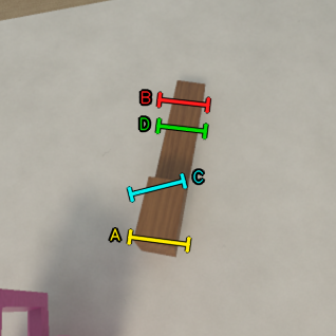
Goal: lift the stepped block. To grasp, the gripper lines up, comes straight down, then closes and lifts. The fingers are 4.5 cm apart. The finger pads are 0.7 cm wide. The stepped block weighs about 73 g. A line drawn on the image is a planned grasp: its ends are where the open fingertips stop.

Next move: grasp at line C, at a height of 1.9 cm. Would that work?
No
